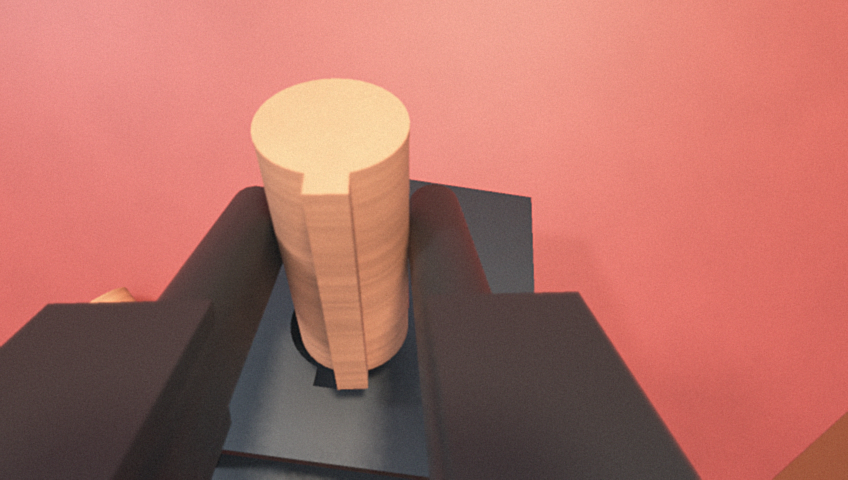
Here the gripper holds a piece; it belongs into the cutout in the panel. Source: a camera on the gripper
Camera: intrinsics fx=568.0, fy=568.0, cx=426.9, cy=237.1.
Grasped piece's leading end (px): [354, 324]
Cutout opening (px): [345, 323]
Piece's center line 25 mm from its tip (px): [348, 267]
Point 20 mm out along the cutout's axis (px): [346, 284]
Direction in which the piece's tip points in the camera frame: [-0.03, 0.67, 0.74]
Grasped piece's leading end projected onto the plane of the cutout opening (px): [354, 341]
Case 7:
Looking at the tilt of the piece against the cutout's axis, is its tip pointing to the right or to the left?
Right
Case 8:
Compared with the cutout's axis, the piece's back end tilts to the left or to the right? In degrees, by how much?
5° left
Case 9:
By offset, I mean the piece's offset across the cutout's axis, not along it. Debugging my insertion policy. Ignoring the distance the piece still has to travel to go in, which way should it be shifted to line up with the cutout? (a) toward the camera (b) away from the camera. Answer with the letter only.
b
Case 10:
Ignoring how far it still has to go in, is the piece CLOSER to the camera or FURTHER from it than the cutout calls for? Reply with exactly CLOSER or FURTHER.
CLOSER
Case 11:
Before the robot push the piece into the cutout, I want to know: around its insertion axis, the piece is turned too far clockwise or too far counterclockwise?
Too far counterclockwise
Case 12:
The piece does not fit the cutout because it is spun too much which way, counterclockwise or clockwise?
counterclockwise
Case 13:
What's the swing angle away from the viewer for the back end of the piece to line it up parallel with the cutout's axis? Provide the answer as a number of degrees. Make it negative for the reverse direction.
-3
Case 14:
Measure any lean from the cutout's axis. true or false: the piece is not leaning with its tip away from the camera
true
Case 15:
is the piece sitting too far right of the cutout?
yes
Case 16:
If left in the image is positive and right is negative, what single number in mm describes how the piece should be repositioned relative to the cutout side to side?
+2.6 mm
